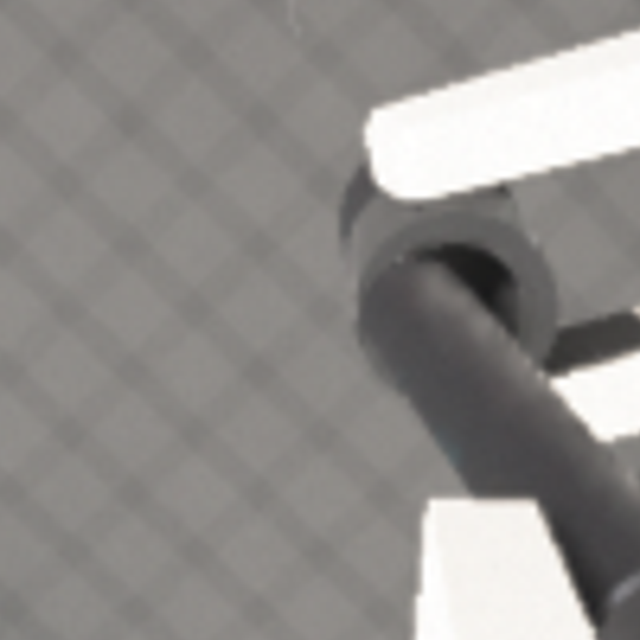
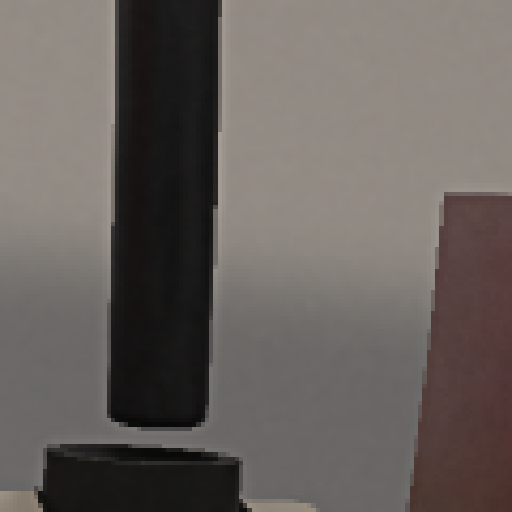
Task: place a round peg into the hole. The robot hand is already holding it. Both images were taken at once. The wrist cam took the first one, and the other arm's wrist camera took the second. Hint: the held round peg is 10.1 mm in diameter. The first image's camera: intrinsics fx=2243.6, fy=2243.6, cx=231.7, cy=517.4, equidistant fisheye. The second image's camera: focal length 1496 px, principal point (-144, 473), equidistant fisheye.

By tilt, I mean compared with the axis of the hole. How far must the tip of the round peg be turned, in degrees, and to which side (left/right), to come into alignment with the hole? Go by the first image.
7 degrees, right
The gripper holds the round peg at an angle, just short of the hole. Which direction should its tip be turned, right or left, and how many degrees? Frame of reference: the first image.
Right, 7 degrees
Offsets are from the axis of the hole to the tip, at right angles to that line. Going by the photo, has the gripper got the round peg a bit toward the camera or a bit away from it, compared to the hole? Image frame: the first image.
A bit toward the camera, 2.1 mm.
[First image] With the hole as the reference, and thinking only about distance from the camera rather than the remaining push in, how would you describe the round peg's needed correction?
Further from the camera
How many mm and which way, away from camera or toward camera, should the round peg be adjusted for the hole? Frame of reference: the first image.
2.1 mm away from the camera.
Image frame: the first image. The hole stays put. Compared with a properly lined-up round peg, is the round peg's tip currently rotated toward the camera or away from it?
The tip is rotated 3° toward the camera.
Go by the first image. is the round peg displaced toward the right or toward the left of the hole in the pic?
toward the left
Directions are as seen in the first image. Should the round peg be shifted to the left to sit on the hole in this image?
No
